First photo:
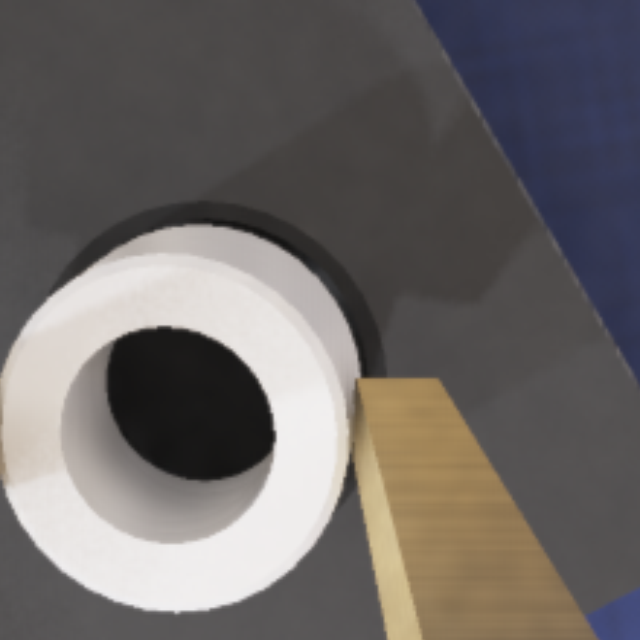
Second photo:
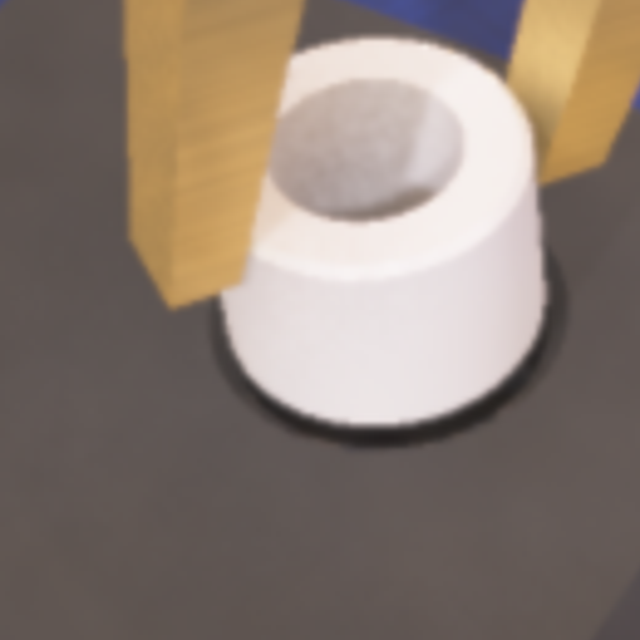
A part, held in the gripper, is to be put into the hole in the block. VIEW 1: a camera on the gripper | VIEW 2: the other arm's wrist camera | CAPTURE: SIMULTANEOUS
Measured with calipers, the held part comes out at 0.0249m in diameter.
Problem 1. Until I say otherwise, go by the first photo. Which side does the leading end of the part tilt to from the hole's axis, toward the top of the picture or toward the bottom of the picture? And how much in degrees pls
0 degrees
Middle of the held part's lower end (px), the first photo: (201, 384)
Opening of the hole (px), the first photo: (205, 381)
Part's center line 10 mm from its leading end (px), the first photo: (182, 412)
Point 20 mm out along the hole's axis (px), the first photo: (169, 442)
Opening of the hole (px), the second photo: (388, 311)
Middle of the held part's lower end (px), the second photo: (385, 301)
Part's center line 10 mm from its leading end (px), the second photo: (374, 214)
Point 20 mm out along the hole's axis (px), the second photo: (369, 133)
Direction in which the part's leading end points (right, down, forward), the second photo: [0.05, 0.64, 0.76]
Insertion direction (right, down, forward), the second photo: [0.04, 0.64, 0.76]
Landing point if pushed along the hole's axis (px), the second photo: (386, 312)
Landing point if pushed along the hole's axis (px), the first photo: (203, 381)
